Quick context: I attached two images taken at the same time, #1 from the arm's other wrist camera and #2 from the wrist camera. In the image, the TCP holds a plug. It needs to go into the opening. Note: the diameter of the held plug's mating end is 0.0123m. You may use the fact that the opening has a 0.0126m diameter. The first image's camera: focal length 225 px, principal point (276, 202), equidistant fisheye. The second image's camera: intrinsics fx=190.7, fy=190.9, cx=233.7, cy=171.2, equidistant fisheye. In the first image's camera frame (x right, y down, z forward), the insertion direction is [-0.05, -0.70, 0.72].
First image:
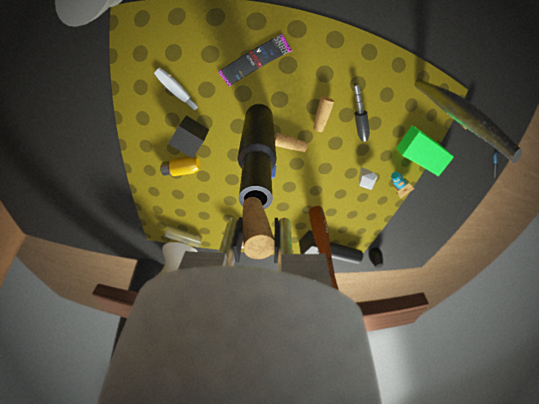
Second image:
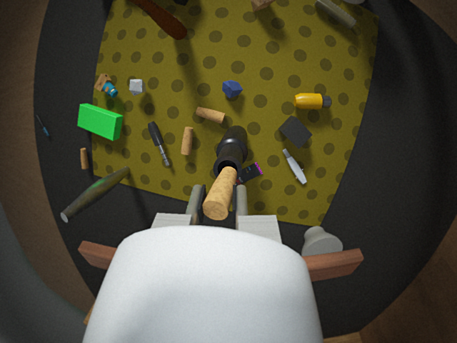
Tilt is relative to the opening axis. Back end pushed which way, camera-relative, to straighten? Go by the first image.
Away from the camera.

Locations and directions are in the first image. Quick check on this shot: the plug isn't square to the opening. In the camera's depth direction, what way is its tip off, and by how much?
Away from the camera, 13°

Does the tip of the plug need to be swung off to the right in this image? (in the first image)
Yes.

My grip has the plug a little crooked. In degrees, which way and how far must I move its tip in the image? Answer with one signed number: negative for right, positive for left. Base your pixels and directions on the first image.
-7°
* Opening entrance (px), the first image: (255, 199)
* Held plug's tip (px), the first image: (252, 205)
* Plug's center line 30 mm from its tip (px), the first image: (259, 243)
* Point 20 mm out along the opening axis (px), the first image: (254, 228)
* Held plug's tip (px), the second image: (229, 173)
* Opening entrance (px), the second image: (227, 169)
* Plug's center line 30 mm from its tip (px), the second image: (216, 207)
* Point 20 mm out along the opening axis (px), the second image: (223, 182)
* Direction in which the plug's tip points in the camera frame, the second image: [0.20, -0.54, 0.82]
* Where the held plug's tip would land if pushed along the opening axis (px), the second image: (230, 170)
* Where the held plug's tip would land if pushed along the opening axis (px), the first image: (252, 198)
